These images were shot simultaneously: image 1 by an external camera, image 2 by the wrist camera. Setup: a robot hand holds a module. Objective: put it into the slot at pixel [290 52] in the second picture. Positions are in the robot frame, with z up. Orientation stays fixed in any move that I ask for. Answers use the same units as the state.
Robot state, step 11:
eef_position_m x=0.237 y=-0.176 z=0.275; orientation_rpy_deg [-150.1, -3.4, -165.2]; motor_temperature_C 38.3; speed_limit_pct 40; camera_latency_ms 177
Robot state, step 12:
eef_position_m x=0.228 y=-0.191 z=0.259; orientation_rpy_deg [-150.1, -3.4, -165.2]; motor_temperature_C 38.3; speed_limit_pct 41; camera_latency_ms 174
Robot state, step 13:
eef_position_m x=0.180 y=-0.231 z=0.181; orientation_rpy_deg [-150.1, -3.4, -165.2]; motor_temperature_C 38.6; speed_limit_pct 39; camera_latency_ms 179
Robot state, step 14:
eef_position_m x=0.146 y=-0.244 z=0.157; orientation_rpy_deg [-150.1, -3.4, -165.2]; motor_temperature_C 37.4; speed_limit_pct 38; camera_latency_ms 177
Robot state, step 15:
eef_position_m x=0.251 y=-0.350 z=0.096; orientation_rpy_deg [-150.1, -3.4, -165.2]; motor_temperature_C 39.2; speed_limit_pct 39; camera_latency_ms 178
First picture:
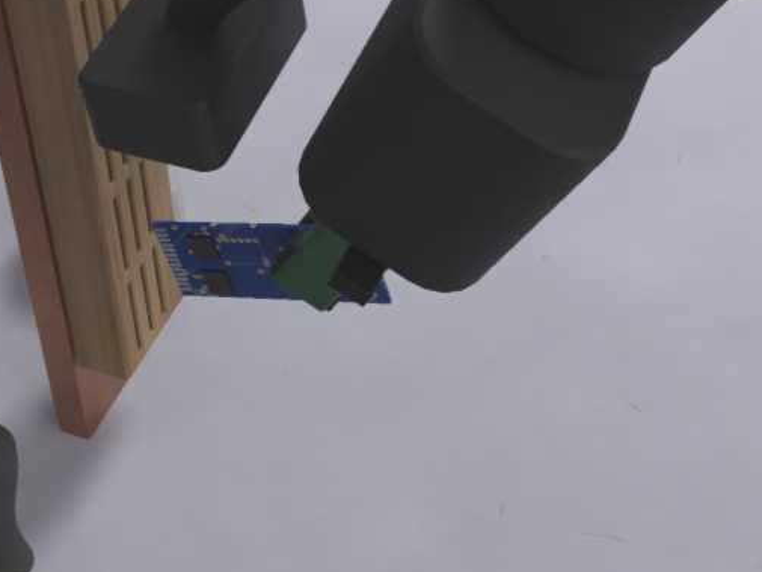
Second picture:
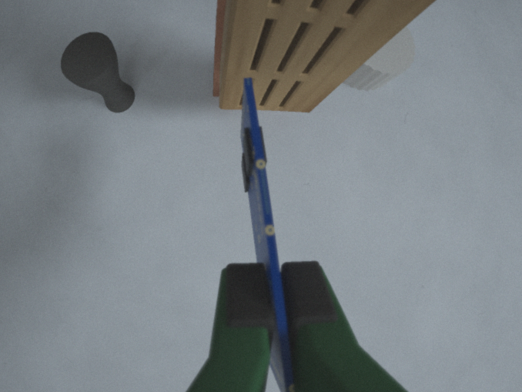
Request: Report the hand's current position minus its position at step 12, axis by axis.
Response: x=0.023 y=-0.159 z=-0.163
